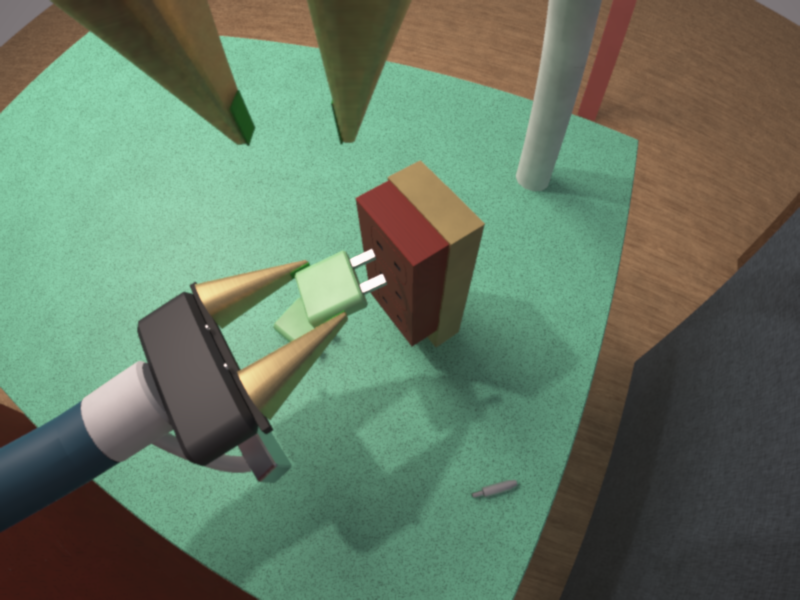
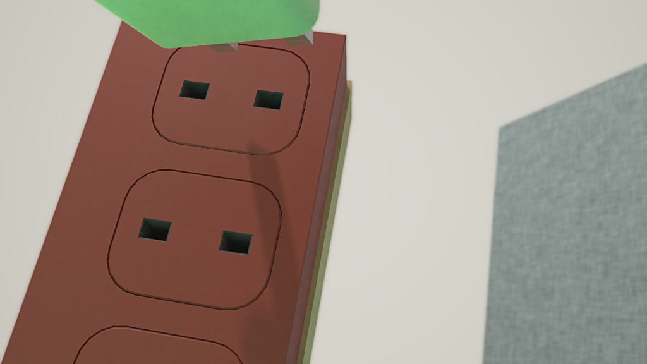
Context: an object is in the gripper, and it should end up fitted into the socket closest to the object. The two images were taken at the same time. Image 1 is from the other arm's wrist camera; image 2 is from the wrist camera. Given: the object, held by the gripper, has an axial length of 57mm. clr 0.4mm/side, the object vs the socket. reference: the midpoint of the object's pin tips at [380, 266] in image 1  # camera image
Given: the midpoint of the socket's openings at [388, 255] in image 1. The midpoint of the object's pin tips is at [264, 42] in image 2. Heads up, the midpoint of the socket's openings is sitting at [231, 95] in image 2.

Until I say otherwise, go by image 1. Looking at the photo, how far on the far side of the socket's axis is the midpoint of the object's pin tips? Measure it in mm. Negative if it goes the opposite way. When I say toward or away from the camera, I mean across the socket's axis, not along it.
-14

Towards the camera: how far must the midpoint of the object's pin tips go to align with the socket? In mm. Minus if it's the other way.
-14

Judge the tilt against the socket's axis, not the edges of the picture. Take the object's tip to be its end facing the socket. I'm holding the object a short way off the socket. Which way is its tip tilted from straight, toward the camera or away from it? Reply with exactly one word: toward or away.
toward

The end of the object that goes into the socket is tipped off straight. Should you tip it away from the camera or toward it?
away

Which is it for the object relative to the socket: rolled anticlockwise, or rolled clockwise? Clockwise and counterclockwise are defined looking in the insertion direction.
Anticlockwise

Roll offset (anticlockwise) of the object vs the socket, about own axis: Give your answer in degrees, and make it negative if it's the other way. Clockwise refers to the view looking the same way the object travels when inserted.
+5

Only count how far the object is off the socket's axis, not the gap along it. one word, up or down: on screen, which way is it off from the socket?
down
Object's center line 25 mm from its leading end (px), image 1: [346, 282]
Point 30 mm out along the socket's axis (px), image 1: [352, 277]
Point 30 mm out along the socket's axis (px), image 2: [207, 32]
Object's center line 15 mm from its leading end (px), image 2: [240, 18]
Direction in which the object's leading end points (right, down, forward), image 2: [0.31, 0.17, 0.94]
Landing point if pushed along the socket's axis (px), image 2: [270, 68]
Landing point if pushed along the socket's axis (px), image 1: [395, 256]
